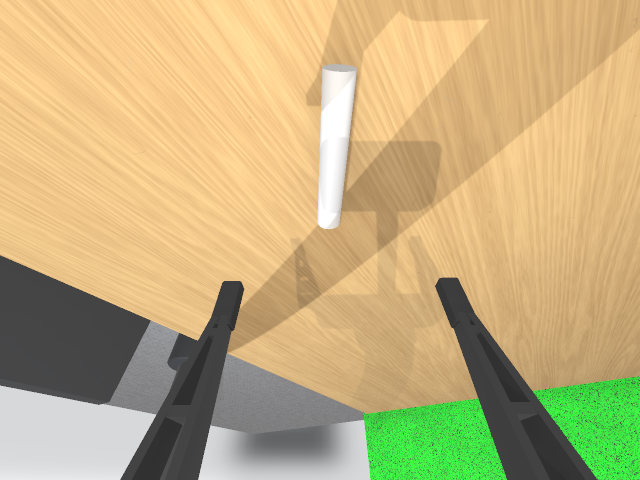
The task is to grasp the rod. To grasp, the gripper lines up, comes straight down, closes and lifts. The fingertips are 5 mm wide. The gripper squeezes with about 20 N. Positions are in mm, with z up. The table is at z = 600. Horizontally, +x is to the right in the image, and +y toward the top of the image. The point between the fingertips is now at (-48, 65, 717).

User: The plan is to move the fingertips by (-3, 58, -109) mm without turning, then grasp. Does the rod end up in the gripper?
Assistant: Yes

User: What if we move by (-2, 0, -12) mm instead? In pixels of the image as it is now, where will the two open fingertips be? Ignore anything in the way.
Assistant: (244, 266) and (425, 263)

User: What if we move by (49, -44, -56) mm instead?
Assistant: (333, 258) and (456, 256)

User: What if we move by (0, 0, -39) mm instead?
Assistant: (256, 231) and (415, 228)
